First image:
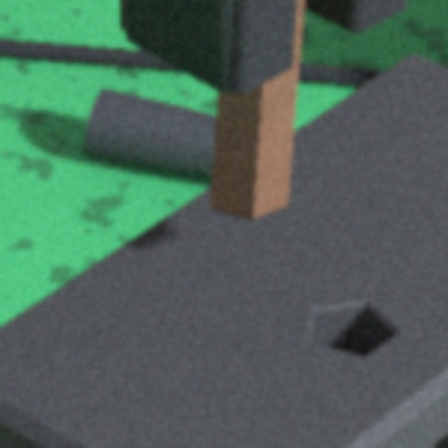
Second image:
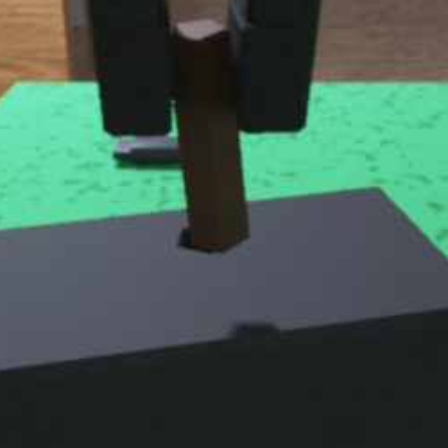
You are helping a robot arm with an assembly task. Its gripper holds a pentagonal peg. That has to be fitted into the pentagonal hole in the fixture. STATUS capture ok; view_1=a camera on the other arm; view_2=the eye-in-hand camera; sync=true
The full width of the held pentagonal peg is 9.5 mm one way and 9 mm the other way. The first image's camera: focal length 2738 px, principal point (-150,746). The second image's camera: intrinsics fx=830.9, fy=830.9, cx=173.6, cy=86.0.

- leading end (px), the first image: (246,204)
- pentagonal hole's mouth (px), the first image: (350,327)
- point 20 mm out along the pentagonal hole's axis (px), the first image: (369,188)
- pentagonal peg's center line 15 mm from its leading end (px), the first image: (254,90)
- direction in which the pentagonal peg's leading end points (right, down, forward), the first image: [0.02, 0.79, 0.62]
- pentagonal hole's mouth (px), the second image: (205,238)
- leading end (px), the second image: (219,238)
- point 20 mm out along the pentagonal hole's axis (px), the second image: (201,138)
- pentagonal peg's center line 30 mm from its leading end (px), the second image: (201,70)
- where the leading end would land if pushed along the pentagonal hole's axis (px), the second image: (221,288)
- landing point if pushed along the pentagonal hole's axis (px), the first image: (240,267)
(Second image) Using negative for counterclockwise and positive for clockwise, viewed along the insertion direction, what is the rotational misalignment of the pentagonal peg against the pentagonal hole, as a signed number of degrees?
+7°
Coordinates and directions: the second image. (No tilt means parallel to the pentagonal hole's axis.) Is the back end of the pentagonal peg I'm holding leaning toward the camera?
Yes.
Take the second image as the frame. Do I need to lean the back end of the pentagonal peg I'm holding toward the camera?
No.
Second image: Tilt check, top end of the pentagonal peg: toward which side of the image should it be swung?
Right
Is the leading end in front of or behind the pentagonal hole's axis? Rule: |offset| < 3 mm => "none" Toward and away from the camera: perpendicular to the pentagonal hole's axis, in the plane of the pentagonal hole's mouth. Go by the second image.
in front
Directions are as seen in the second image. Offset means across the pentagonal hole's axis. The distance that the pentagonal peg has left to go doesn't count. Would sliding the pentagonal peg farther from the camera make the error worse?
No
